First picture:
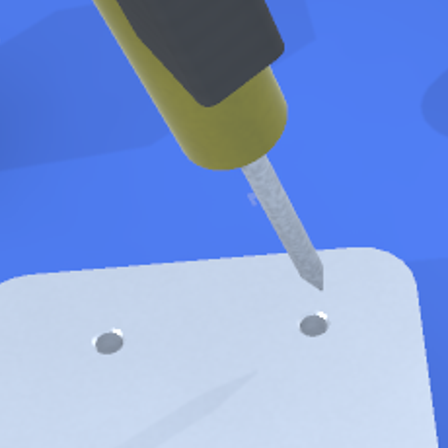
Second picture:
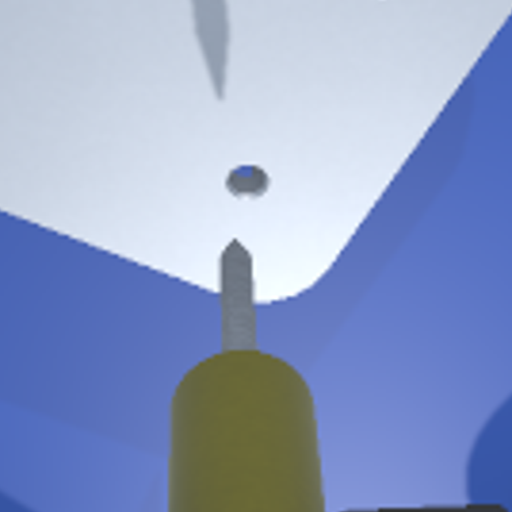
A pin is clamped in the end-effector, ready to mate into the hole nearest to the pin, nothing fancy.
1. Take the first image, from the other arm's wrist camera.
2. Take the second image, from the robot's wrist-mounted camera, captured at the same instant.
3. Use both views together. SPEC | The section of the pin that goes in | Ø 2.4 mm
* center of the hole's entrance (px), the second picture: (247, 182)
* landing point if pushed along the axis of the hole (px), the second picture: (232, 189)
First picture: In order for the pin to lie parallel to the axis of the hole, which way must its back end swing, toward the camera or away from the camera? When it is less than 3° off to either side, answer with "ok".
away
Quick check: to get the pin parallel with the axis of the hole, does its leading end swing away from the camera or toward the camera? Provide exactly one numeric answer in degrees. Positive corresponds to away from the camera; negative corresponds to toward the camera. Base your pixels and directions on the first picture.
-8
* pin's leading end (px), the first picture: (321, 289)
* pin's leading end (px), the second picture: (234, 240)
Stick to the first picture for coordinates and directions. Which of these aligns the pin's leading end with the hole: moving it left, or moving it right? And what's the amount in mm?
left, 1 mm
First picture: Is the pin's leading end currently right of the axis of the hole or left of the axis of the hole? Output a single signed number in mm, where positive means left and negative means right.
-1
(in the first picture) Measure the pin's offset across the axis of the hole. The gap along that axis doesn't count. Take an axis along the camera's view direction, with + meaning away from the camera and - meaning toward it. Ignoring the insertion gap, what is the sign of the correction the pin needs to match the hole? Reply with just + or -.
+
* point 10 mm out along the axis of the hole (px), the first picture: (306, 258)
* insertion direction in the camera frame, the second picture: [-0.03, -0.63, 0.78]
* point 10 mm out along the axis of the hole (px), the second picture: (252, 266)
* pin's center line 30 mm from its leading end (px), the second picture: (243, 438)
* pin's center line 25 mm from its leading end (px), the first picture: (240, 136)
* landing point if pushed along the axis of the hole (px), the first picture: (325, 328)
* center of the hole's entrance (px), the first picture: (313, 323)
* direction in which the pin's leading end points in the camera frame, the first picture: [0.23, 0.40, 0.89]
